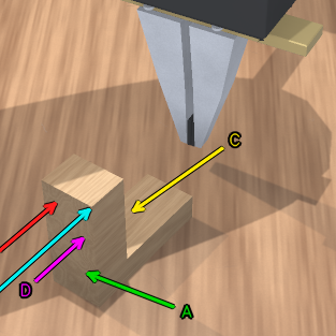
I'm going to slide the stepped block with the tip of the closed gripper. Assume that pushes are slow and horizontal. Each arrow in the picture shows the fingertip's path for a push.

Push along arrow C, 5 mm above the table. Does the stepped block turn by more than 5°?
Yes
